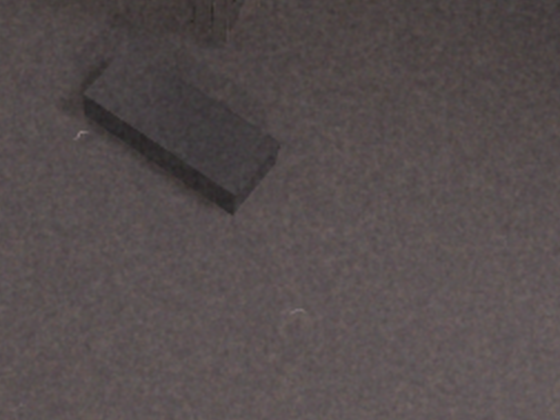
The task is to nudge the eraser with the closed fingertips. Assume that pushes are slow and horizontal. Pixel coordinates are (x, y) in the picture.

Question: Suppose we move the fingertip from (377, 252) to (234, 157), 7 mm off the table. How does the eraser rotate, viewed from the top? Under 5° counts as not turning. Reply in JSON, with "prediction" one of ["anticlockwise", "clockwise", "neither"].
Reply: {"prediction": "neither"}
